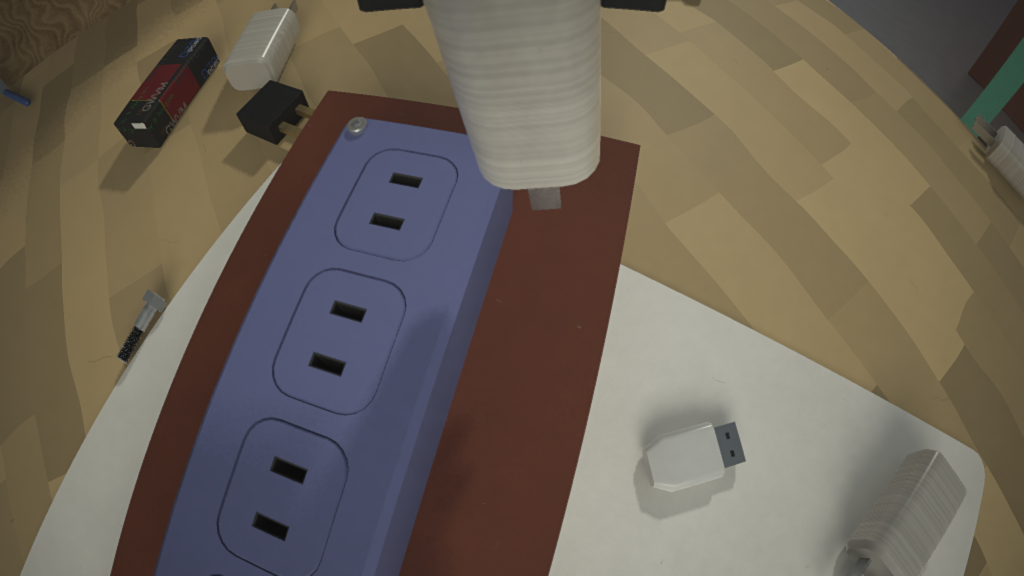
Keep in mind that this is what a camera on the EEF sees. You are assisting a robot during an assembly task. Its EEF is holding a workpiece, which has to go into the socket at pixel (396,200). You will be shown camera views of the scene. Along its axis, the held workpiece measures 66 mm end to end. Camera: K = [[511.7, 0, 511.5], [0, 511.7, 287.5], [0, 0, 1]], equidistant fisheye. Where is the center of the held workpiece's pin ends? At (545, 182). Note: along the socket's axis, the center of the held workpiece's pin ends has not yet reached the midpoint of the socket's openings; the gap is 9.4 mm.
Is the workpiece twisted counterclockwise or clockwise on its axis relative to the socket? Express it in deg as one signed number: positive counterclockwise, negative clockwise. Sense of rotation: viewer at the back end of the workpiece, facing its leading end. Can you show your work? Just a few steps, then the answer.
Across its leading end, its midline runs from (531, 183) to (559, 181)
Matched to the socket, that would run from (531, 180) to (559, 185)
So it's rolled about 15° counterclockwise
Final answer: 15

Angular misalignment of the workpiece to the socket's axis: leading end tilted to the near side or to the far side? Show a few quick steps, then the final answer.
Leading end at (545, 182)
30 mm back along its center line: (532, 90)
If it were straight, that would be at (554, 81)
The difference has a component of 5.5 px to the near side
At about 3.82 px/mm, that's 5.5 / 3.82 = 1.4 mm
Its back end leans asin(1.4 / 30) = 3° that way, so its leading end points to the far side
Final answer: Far side

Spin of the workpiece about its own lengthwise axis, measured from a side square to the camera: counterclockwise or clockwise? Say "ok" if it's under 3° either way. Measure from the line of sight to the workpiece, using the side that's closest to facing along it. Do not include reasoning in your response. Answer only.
Clockwise

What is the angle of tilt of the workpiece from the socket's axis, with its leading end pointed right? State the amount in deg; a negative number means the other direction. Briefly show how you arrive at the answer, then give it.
Leading end at (545, 182)
30 mm back along its center line: (532, 90)
If it were straight, that would be at (554, 81)
The difference has a component of 23.9 px left
At about 5.63 px/mm, that's 23.9 / 5.63 = 4.2 mm
Its back end leans asin(4.2 / 30) = 8° that way, so its leading end points right
Final answer: 8

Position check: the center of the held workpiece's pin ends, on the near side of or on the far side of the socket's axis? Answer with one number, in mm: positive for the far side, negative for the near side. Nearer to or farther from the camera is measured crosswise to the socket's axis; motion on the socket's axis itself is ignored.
-7.5
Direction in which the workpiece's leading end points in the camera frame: [0.13, 0.37, 0.92]
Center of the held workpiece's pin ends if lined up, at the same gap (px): (388, 176)
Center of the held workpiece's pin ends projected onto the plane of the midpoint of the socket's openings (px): (543, 206)
